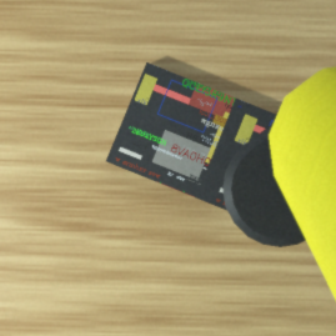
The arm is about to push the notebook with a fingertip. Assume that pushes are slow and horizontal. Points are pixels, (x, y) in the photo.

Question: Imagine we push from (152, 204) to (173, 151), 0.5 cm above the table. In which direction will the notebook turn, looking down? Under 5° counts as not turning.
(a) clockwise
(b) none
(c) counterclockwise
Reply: a

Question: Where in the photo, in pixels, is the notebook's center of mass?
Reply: (204, 143)

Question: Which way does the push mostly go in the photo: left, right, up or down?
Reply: up
